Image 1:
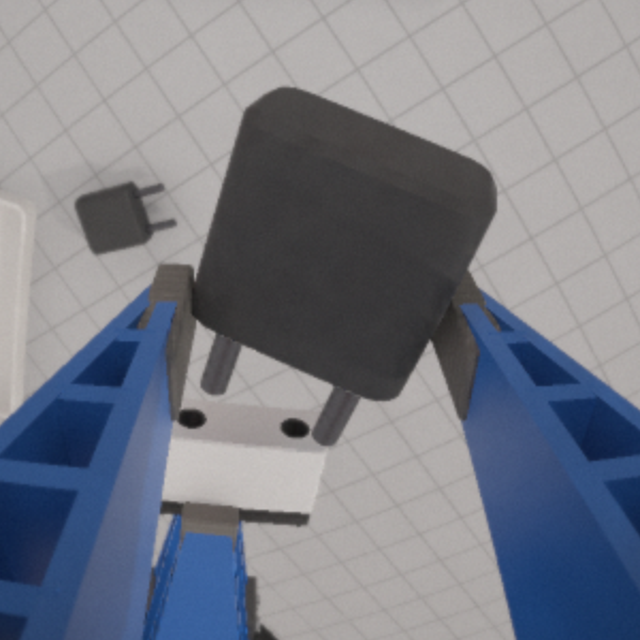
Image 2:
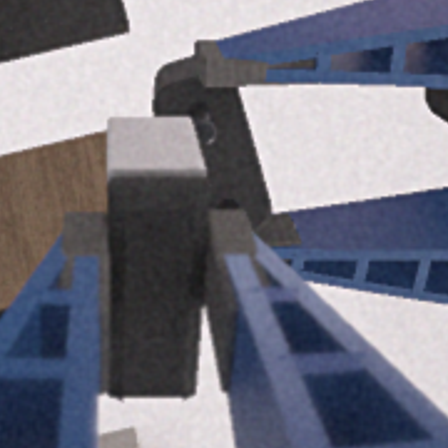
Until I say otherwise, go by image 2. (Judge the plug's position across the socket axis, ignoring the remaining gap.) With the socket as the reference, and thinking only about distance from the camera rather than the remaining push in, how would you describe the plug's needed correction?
Closer to the camera
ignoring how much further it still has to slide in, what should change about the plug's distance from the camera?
make it closer
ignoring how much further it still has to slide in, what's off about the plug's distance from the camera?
it's too far
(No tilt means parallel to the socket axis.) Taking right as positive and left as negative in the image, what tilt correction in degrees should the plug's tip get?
2°
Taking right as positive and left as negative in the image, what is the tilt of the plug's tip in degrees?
-2°
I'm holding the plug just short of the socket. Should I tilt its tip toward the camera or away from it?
Away from the camera.
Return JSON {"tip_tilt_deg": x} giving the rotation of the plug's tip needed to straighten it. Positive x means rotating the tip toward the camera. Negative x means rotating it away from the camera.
{"tip_tilt_deg": -10}
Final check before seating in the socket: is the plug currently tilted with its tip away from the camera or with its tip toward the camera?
It is tilted with its tip 10° toward the camera.
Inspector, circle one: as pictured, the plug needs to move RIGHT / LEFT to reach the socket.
Left
